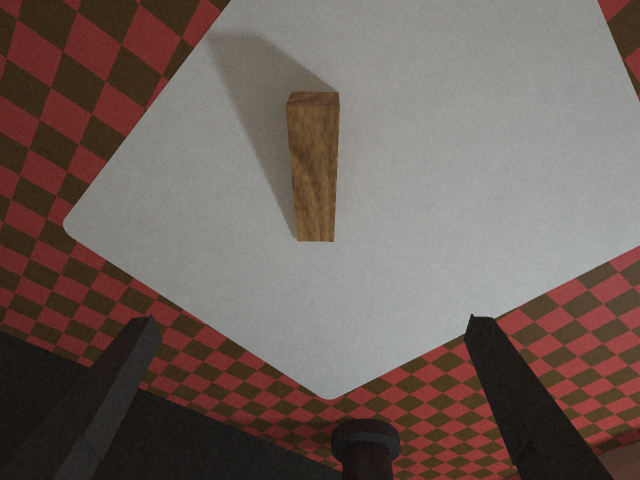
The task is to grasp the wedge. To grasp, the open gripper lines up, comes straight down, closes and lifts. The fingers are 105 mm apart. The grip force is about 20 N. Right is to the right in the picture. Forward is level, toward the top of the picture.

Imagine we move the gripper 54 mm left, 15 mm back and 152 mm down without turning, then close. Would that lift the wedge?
No

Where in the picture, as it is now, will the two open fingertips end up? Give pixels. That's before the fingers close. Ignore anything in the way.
(174, 180) and (318, 178)

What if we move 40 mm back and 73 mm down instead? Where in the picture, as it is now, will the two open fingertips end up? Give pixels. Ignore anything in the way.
(226, 278) and (409, 277)

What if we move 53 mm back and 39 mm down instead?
(214, 339) and (417, 340)

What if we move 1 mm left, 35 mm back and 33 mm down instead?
(202, 324) and (424, 323)

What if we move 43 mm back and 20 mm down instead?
(199, 358) and (430, 359)
